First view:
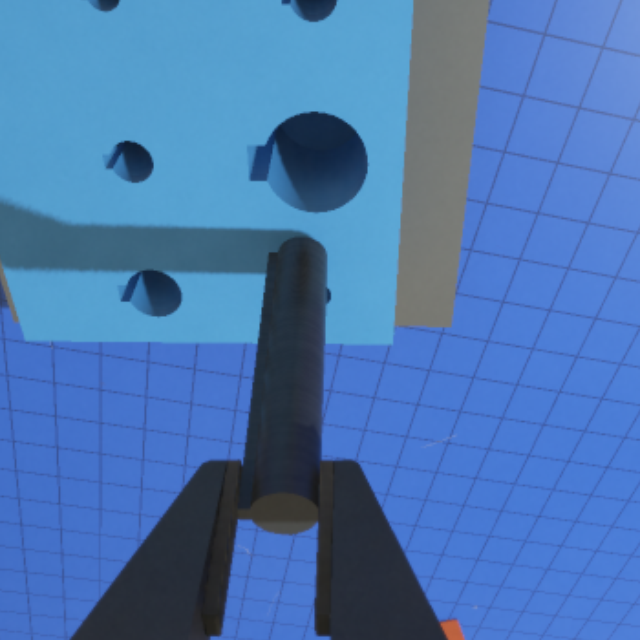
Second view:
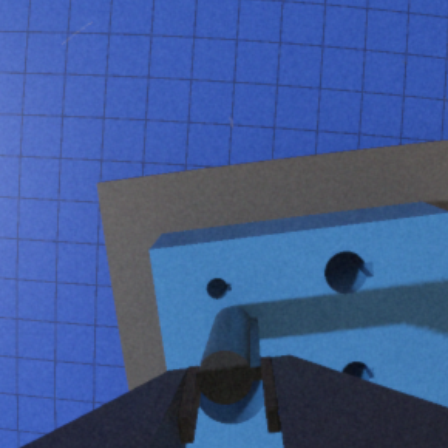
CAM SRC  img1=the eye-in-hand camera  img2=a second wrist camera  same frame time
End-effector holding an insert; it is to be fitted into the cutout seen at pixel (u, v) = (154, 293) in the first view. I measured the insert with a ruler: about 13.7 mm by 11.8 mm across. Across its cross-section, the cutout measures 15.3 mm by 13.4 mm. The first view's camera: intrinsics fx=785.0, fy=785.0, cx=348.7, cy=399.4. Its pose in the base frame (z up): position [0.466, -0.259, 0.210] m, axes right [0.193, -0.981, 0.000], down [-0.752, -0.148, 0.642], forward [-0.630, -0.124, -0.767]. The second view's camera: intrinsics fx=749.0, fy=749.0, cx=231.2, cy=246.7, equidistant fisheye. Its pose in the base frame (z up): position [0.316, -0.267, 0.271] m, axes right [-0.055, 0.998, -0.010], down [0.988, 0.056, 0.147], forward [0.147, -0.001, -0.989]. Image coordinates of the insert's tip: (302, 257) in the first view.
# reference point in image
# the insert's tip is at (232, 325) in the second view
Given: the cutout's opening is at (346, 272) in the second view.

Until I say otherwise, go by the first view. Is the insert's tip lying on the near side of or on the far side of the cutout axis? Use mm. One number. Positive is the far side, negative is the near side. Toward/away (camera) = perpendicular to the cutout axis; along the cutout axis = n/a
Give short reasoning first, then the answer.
The first view: tip at (302, 257), cutout at (154, 293)
The second view: tip at (232, 325), cutout at (346, 272)
Let g be the gap along the axis, d the offset away from the first view's camera, and s the offset to the right in the first view
s ≈ 32.0 mm
In the first view it looks -19.8 mm out along the axis: 0.57 g + 0.81 d - 0.12 s = -19.8
In the second view it looks -8.5 mm out along the axis: 0.23 g - 0.66 d - 0.72 s = -8.5
Solving: g = 2.2 mm, d = -21.3 mm
=> -21.3
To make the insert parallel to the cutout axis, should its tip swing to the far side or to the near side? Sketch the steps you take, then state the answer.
If it were straight, the insert would be seen about 30° from end-on
It's seen about 36° from end-on
Its back end leans 36 - 30 = 6° to the far side, so its tip points to the near side
=> Far side
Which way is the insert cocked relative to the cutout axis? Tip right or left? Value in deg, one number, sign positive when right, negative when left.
-2
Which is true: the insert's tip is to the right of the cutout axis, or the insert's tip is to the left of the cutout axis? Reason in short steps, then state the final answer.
Tip at (302, 257), cutout at (154, 293)
Gap along the axis ≈ 1.9 mm
Pushed straight in, it lands at (302, 253)
Its miss has a component of 135.8 px right
Scale that way ≈ 4.25 px/mm
Offset = 135.8 / 4.25 = 32.0 mm
=> Right
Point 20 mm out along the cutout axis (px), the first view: (137, 341)
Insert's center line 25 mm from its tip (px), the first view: (297, 327)
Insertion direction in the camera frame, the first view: [0.00, -0.64, 0.77]
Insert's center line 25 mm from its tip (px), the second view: (230, 338)
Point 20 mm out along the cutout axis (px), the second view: (356, 285)
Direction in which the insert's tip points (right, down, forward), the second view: [0.02, -0.05, 1.00]
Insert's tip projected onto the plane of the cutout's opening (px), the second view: (232, 323)
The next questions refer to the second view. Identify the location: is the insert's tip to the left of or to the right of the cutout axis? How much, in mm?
34.8 mm left
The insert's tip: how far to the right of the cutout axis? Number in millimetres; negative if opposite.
-34.8
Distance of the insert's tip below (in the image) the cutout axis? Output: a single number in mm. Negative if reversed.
16.0
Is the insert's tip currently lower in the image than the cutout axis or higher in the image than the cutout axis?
Lower
